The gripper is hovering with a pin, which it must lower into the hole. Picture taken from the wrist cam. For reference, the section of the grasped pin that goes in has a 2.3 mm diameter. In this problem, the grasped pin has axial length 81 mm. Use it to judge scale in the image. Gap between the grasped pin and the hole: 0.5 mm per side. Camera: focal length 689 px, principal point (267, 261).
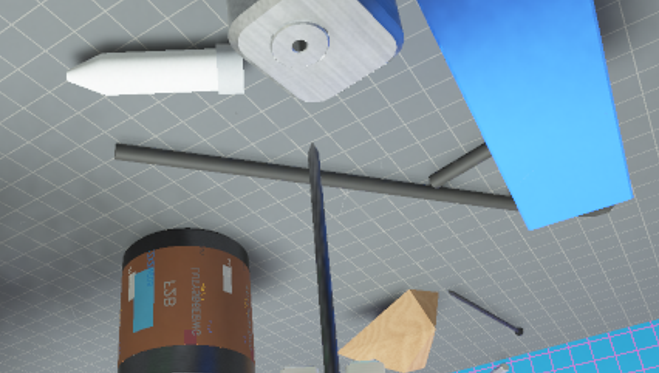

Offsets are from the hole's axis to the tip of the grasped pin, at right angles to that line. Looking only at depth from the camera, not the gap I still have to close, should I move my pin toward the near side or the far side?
Toward the near side.
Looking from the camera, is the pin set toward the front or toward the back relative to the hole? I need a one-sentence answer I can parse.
It is set toward the back.
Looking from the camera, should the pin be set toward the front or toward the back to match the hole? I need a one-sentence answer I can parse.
It should be set toward the front.
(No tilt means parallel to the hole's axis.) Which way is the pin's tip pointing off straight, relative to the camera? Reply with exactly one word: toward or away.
away
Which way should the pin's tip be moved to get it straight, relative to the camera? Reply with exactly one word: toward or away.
toward
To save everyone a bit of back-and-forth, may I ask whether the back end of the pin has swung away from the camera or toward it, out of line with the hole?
Toward
